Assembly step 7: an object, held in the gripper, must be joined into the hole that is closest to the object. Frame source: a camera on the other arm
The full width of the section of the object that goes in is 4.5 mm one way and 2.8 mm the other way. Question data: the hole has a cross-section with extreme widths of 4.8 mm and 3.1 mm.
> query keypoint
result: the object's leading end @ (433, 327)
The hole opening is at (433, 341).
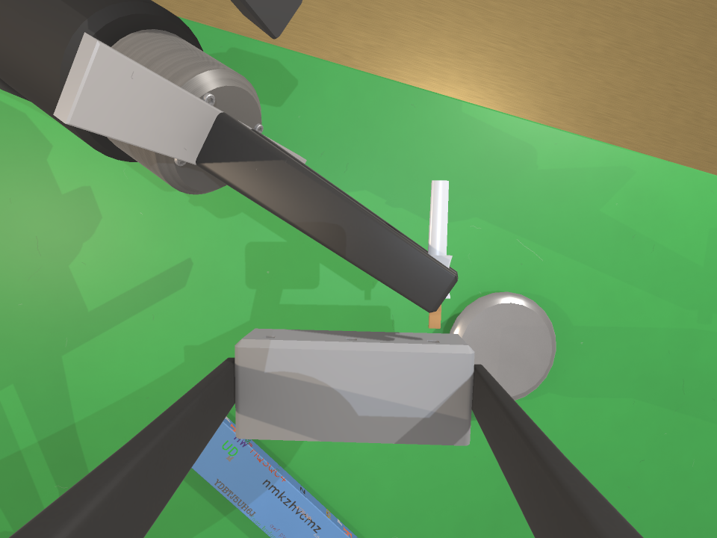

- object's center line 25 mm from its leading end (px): (436, 262)
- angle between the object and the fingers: 59°
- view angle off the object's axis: 76°
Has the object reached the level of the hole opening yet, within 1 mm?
no
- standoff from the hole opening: 5.3 mm
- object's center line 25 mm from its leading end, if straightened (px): (436, 262)
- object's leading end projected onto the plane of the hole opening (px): (433, 341)
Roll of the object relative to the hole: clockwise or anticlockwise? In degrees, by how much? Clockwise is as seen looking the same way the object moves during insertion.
Can't tell exactly from this view: probably between 16° clockwise and 23° anticlockwise. I'd look again from closer, or from another side.
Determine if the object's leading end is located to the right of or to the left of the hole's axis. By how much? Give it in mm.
0.1 mm right
